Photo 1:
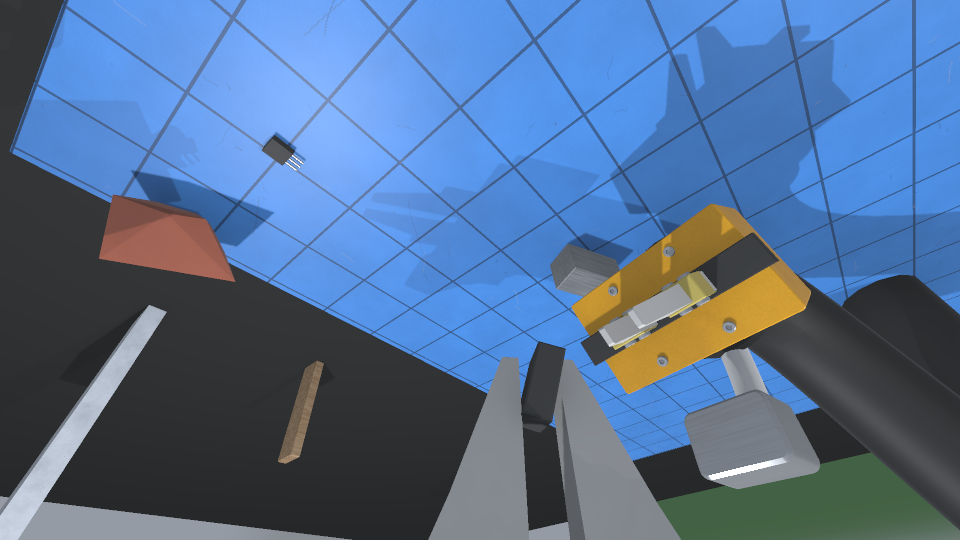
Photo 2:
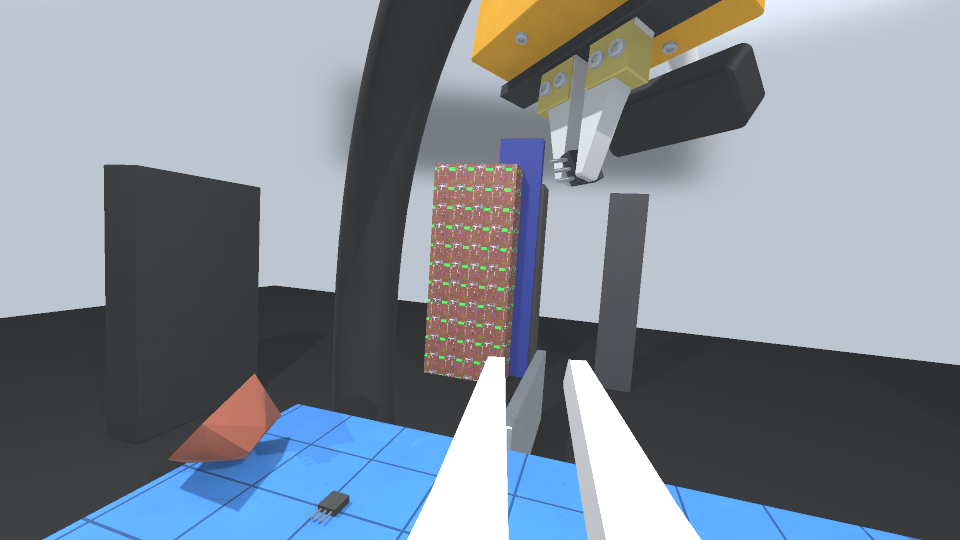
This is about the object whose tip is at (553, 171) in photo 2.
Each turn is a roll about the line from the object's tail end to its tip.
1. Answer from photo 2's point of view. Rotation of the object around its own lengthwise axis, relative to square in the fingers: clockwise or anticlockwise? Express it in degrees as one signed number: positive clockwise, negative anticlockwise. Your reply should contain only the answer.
-14
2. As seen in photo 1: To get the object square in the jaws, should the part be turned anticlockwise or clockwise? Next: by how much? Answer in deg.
14° anticlockwise
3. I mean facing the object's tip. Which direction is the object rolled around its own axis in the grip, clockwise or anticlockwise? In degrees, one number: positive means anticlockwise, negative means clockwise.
14
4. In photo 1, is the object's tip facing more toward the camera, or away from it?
Away
